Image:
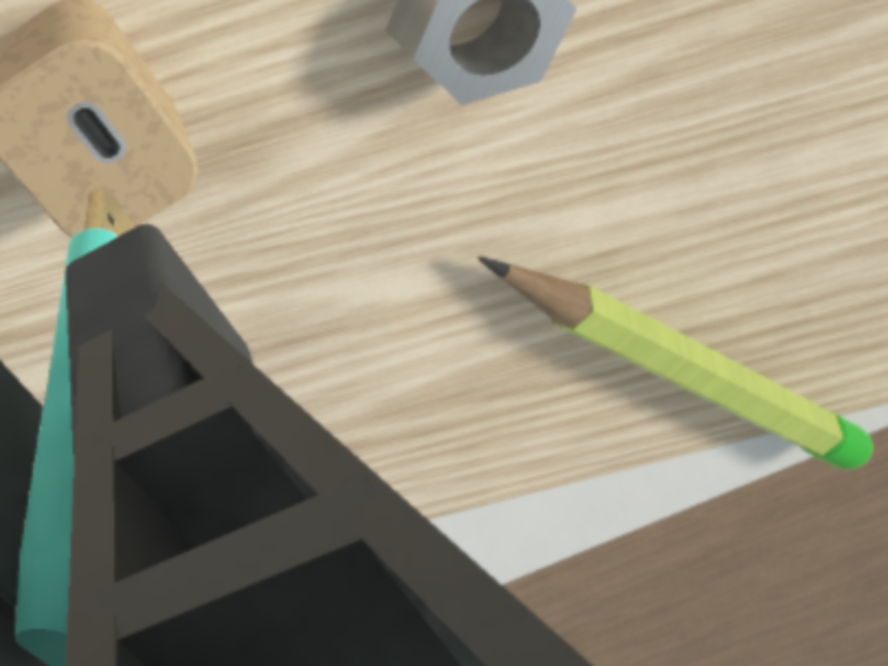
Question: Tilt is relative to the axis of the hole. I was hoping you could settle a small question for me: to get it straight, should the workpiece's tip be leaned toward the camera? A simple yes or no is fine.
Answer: No
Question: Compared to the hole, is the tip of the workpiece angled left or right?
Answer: Right.
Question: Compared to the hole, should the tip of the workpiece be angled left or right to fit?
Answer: Left.
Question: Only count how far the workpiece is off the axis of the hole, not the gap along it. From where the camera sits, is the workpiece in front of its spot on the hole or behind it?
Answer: behind
